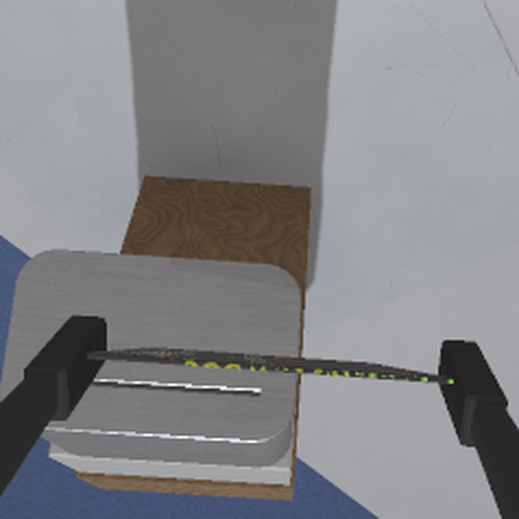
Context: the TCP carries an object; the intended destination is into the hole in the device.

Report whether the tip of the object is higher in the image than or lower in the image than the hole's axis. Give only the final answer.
Higher

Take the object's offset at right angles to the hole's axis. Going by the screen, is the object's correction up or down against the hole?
The correction is down on the screen.

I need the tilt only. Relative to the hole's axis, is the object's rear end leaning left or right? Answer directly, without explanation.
Right

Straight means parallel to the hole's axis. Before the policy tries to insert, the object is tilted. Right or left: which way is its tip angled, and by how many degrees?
Left, 2 degrees

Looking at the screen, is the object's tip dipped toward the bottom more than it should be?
No

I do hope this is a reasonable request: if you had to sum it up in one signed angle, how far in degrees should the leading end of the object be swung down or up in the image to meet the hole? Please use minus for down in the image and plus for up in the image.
-15°
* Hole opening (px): [152, 386]
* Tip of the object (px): [263, 356]
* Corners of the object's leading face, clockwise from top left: [158, 347], [366, 362], [366, 366], [158, 351]
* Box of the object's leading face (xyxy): [158, 347, 366, 366]
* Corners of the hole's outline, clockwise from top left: [49, 377], [255, 390], [255, 395], [48, 382]
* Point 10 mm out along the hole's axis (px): [146, 377]
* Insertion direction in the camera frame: [-0.04, 0.25, 0.97]
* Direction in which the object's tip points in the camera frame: [-0.08, -0.01, 1.00]

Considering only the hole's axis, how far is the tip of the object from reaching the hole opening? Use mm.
Can't tell exactly when looking along the axis: roughly 0 to 21 mm. A side view would help.
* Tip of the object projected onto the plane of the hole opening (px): [263, 364]
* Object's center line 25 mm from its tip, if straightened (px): [261, 329]
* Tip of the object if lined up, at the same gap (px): [147, 379]
